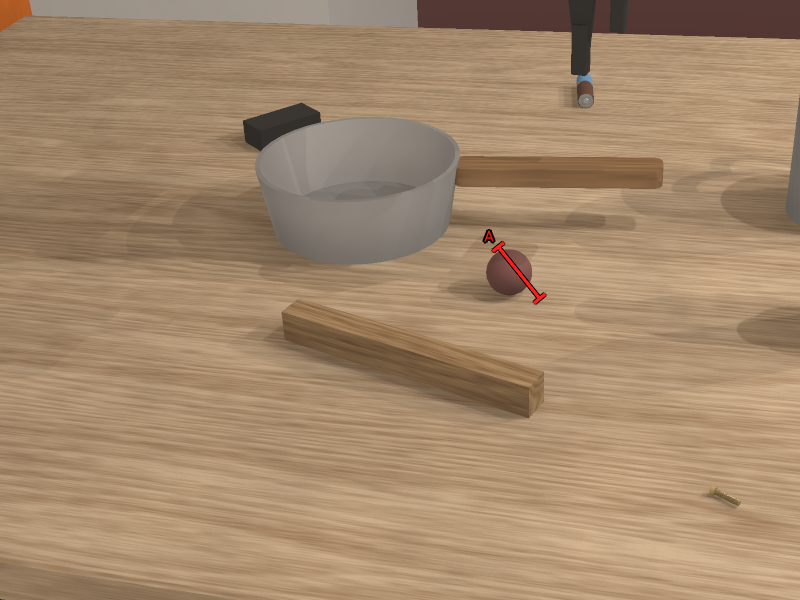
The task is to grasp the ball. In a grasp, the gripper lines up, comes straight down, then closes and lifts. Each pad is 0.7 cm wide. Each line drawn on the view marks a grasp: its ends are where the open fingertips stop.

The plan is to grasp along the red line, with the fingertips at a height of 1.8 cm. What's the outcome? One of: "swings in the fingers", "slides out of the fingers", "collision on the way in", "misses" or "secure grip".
secure grip
